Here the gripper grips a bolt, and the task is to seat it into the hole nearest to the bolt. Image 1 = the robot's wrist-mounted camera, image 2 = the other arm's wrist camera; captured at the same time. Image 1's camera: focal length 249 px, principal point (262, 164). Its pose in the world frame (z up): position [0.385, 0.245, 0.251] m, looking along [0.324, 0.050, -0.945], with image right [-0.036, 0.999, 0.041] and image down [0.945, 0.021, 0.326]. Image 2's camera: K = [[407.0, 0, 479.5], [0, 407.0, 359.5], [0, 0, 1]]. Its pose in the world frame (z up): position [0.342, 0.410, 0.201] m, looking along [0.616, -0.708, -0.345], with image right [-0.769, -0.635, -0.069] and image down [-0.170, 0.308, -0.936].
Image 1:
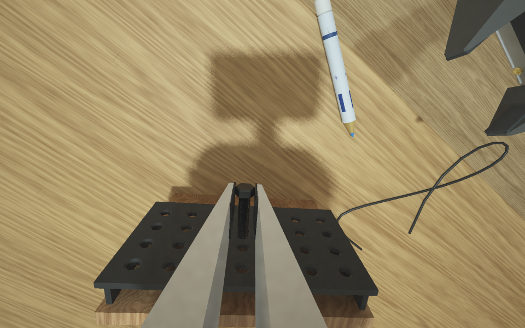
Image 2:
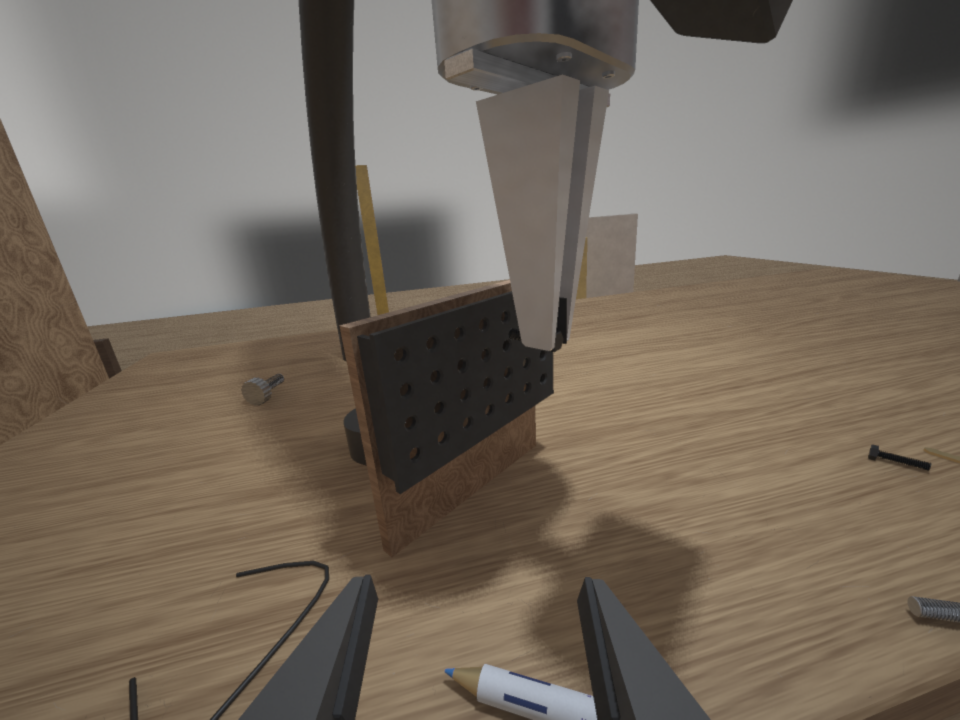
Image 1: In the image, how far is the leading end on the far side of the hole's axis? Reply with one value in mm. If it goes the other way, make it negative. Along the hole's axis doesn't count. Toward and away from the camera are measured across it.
2
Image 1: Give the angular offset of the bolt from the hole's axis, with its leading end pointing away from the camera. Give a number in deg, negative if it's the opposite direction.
0.0
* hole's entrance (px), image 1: (242, 267)
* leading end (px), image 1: (242, 236)
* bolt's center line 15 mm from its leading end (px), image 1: (243, 211)
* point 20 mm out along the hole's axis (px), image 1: (243, 236)
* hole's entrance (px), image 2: (484, 325)
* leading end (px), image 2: (511, 333)
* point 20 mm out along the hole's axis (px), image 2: (513, 329)
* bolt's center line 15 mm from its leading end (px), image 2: (534, 337)
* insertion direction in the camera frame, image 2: [-0.74, -0.18, 0.64]
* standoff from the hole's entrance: 18 mm
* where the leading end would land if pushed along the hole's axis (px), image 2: (485, 328)
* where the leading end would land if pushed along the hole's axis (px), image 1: (240, 264)
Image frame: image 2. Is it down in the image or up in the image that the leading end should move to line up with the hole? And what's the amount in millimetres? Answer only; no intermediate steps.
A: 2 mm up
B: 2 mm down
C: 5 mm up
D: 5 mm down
A
